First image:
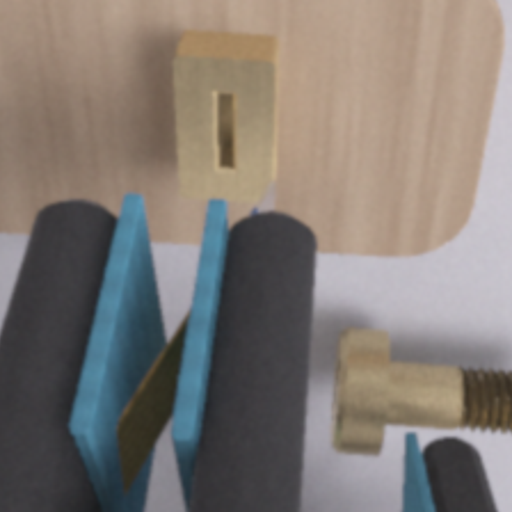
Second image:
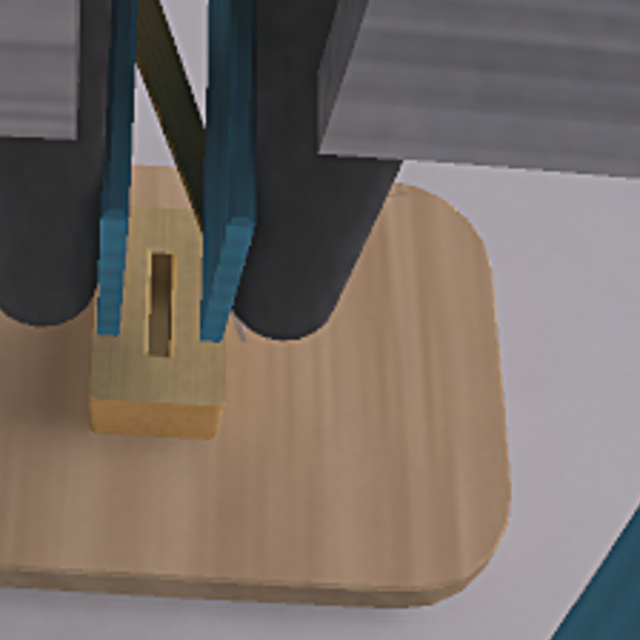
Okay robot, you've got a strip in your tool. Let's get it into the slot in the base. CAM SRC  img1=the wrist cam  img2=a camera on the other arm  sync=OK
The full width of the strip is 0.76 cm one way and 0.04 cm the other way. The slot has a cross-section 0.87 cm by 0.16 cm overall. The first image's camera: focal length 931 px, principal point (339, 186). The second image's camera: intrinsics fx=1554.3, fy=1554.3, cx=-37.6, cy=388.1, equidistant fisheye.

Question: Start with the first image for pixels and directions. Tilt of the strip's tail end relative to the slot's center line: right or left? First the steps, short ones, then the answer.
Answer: Tip at (272, 213)
20 mm back along its center line: (177, 368)
If it were straight, that would be at (251, 380)
The difference has a component of 75.0 px left
At about 13.24 px/mm, that's 75.0 / 13.24 = 5.7 mm
Its tail end leans asin(5.7 / 20) = 17° that way, so its tip points right
Final answer: left
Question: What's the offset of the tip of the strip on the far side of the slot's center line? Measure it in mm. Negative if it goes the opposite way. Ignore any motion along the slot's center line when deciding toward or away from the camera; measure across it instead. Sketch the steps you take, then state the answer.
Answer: The first image: tip at (272, 213), slot at (225, 133)
The second image: tip at (243, 292), slot at (160, 301)
Let g be the gap along the axis, d the offset away from the first image's camera, and s the offset to the right in the first image
s ≈ 5.6 mm
In the first image it looks 6.3 mm out along the axis: 0.57 g + 0.82 d - 0.04 s = 6.3
In the second image it looks 1.2 mm out along the axis: 0.54 g - 0.84 d - 0.05 s = 1.2
Solving: g = 7.3 mm, d = 2.9 mm
Final answer: 2.9
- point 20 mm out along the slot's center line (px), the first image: (195, 274)
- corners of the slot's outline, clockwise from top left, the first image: (216, 94), (233, 95), (233, 170), (217, 169)
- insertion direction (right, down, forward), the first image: [0.02, -0.60, 0.80]
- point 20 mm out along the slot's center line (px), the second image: (179, 125)
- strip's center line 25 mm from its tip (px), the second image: (154, 47)
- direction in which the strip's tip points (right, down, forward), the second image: [0.33, 0.48, 0.81]
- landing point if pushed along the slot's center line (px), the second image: (232, 349)
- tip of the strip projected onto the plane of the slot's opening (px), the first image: (278, 167)
